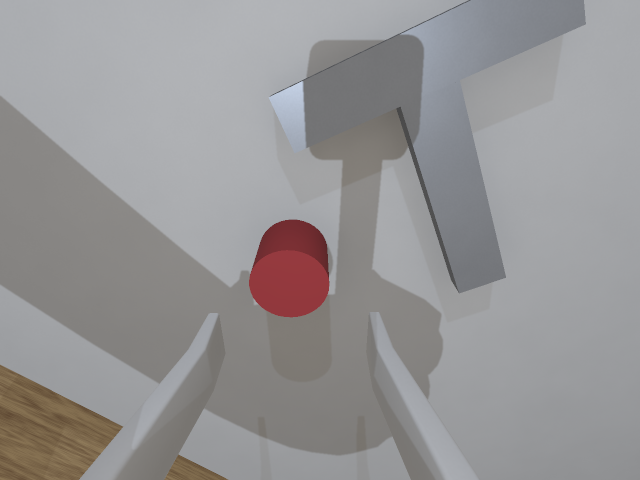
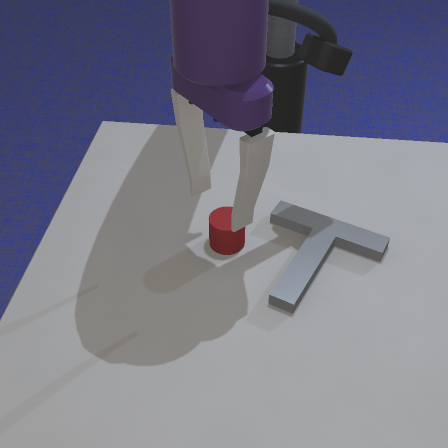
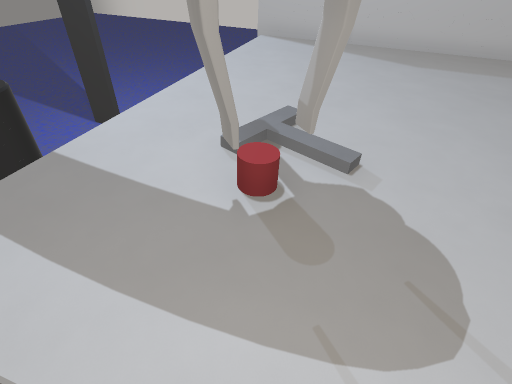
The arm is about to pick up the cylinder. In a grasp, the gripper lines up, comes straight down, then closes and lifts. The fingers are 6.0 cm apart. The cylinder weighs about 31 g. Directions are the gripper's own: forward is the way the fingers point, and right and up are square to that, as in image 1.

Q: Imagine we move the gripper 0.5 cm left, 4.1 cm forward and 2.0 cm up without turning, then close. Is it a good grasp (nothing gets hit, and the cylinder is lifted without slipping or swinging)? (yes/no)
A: yes

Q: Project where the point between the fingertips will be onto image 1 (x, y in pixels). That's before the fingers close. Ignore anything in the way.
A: [287, 245]

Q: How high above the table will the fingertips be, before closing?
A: 1.2 cm
